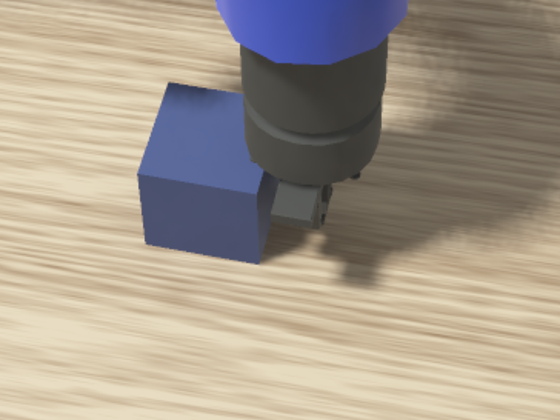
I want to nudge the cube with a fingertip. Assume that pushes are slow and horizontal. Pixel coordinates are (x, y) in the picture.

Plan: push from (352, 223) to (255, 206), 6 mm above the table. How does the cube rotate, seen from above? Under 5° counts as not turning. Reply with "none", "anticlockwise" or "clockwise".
none
